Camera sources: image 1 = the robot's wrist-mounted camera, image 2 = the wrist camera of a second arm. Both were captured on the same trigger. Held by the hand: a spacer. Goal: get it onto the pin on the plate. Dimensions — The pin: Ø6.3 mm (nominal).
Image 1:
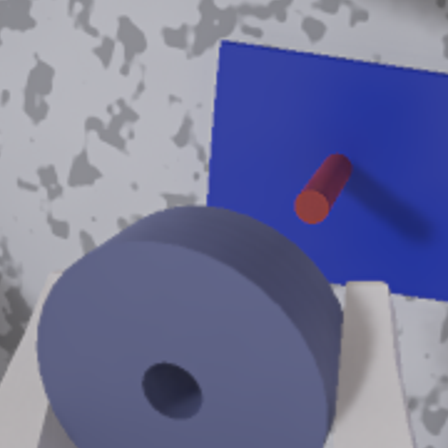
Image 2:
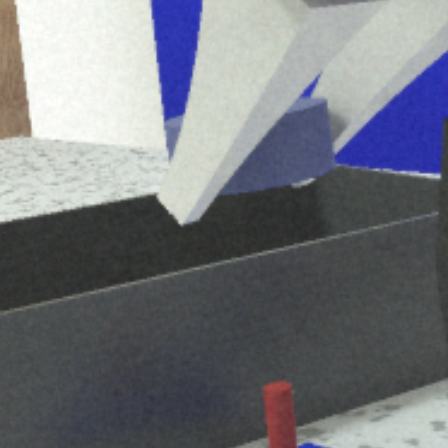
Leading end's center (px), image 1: (215, 338)
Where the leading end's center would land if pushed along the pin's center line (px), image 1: (297, 218)
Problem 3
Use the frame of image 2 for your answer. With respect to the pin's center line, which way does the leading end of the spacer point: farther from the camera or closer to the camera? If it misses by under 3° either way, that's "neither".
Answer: neither
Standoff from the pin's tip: 47.7 mm
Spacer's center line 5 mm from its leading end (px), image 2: (251, 154)
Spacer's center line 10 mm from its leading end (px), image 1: (186, 373)
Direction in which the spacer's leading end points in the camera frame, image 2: [0.14, 0.98, 0.12]
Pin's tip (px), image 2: (277, 386)
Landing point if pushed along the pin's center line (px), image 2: (277, 392)
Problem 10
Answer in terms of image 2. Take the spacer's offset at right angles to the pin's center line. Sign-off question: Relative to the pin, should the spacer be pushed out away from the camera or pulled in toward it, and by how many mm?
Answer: Out away from the camera, 3.6 mm
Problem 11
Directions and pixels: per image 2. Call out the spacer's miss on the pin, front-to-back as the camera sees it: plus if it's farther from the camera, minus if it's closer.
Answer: -3.6 mm
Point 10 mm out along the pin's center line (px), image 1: (299, 225)
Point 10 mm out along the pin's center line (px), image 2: (272, 343)
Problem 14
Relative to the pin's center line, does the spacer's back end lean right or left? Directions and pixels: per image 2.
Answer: Left
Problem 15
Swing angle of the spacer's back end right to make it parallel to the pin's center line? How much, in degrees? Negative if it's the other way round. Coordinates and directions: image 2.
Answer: 2.6
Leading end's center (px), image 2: (255, 177)
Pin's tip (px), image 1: (311, 207)
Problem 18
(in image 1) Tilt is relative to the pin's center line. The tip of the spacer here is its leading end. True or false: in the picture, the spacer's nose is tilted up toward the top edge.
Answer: False
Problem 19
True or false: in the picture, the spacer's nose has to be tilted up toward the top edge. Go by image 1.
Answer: True
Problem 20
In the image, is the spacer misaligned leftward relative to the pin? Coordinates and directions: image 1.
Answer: Yes
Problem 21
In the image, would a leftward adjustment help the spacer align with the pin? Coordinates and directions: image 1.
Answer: No
